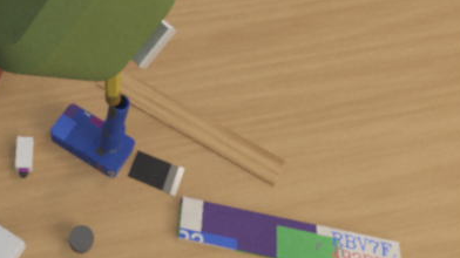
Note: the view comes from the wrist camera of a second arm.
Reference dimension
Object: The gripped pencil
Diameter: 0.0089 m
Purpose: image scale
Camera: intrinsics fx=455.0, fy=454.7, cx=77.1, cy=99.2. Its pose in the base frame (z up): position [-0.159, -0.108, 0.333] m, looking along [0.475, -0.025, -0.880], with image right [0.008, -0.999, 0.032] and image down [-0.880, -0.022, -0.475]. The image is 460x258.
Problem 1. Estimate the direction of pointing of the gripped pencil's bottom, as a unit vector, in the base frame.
[-0.02, -0.11, -0.99]
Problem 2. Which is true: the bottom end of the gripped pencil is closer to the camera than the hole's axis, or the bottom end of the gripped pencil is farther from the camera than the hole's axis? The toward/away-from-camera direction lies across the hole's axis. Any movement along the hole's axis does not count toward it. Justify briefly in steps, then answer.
Bottom at x=112, y=100, hole at x=119, y=102
Gap along the axis ≈ 12.2 mm
Pushed straight in, it lands at x=110, y=109
Its miss has a component of 9.0 px closer to the camera
Scale that way ≈ 1.41 px/mm
Offset = 9.0 / 1.41 = 6.4 mm
So: closer
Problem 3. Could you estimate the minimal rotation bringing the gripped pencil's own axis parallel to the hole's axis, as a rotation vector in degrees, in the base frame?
[6, -1, 0]
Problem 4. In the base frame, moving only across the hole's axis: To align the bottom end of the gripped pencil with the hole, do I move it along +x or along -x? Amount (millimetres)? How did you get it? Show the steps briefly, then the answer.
Move right ≈ 4.6 mm, along [-0.23, -0.97, 0.00]
Move farther from the camera ≈ 6.4 mm, along [0.97, -0.23, 0.00]
x: 4.6 × -0.23 + 6.4 × 0.97 = 5.2 mm
So: 5.2 mm +x
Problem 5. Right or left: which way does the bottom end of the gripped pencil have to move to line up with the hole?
right
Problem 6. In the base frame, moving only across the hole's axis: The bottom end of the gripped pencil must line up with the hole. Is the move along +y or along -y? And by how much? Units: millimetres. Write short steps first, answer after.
Move right ≈ 4.6 mm, along [-0.23, -0.97, 0.00]
Move farther from the camera ≈ 6.4 mm, along [0.97, -0.23, 0.00]
y: 4.6 × -0.97 + 6.4 × -0.23 = -5.9 mm
So: 5.9 mm -y
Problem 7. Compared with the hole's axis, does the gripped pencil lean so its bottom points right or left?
right
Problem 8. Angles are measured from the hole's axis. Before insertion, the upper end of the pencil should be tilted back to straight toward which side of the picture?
Right
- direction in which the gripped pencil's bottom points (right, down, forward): [0.08, 0.49, 0.87]
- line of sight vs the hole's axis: 29°
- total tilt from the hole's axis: 6°
